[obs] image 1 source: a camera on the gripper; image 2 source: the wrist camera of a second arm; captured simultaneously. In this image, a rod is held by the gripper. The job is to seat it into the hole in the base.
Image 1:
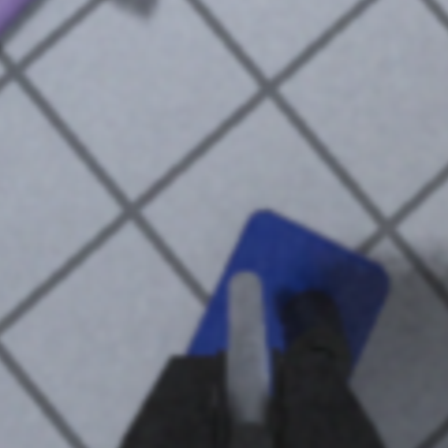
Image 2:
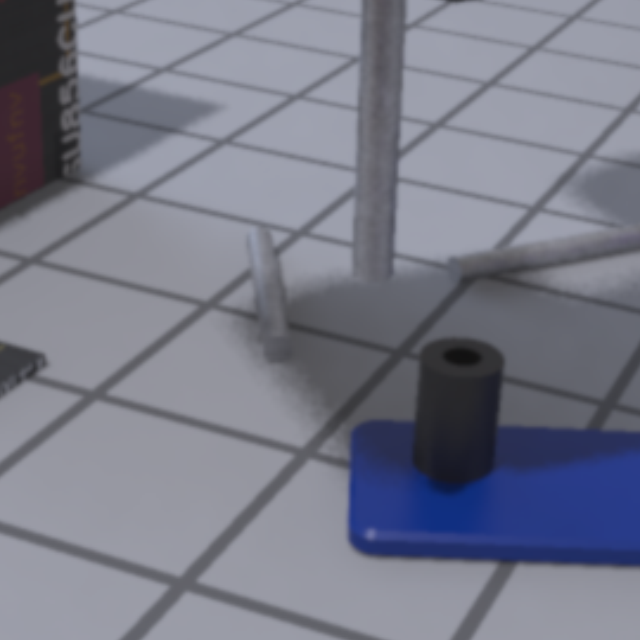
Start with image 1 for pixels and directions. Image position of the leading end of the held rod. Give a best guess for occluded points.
(245, 288)
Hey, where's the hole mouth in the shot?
(319, 363)
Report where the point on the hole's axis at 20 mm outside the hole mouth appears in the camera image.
(332, 431)
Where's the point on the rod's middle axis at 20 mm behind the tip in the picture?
(247, 351)
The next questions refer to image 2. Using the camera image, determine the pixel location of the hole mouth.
(462, 356)
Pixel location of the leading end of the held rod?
(372, 272)
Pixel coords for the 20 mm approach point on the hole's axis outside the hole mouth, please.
(475, 213)
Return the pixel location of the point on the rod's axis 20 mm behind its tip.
(379, 101)
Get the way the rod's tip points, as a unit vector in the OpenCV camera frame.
[-0.06, 0.88, 0.46]
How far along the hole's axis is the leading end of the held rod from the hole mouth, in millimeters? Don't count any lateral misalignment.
20.6 mm
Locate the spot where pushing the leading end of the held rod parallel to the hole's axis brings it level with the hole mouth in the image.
(363, 431)
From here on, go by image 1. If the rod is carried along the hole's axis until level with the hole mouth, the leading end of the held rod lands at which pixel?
(243, 237)
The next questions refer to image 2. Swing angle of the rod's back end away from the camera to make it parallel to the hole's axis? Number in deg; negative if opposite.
1
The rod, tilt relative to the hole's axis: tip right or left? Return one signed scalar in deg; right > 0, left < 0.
1
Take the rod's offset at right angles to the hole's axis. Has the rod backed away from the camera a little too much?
No
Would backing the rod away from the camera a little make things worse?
No
